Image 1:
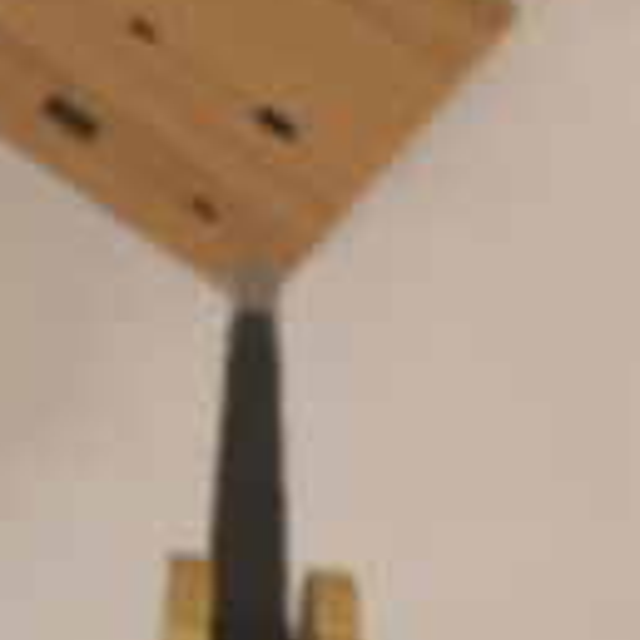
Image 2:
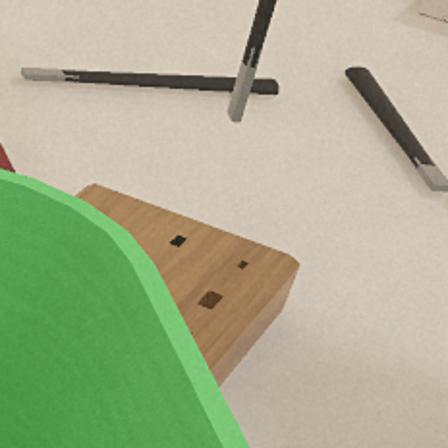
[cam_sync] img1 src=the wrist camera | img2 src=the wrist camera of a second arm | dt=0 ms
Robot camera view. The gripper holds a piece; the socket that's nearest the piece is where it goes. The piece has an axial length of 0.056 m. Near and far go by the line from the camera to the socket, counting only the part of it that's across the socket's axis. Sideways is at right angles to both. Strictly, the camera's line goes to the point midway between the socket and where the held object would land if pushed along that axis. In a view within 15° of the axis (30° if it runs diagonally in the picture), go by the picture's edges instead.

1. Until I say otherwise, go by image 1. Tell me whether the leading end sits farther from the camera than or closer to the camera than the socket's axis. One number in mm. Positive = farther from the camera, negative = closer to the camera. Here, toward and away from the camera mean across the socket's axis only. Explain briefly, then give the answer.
Image 1: leading end at (255, 267), socket at (276, 123)
Image 2: leading end at (233, 117), socket at (178, 240)
Let g be the gap along the axis, d the offset away from image 1's camera, and s the offset to the right in image 1
s ≈ -1.4 mm
In image 1 it looks 11.2 mm out along the axis: 0.44 g + 0.9 d + 0.01 s = 11.2
In image 2 it looks 19.8 mm out along the axis: 0.9 g + 0.17 d + 0.4 s = 19.8
Solving: g = 22.3 mm, d = 1.5 mm
=> +1.5
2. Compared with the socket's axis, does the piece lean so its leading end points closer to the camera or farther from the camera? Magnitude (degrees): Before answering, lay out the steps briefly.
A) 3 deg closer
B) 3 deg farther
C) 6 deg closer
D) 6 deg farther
If it were straight, the piece would be seen about 30° from end-on
It's seen about 27° from end-on
Its tail end leans 30 - 27 = 3° closer to the camera, so its leading end points farther from the camera
=> B
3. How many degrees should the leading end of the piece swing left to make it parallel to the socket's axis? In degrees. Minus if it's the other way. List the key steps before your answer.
Leading end at (255, 267)
30 mm back along its center line: (250, 485)
If it were straight, that would be at (247, 503)
The difference has a component of 2.2 px right
At about 15.44 px/mm, that's 2.2 / 15.44 = 0.1 mm
Its tail end leans asin(0.1 / 30) = 0° that way
=> 0
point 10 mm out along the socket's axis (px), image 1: (275, 176)
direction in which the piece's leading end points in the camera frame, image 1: [0.05, -0.25, 0.97]
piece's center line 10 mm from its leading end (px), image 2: (252, 54)
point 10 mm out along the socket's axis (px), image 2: (196, 185)
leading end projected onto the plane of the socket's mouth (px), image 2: (190, 245)
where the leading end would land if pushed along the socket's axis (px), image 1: (259, 138)
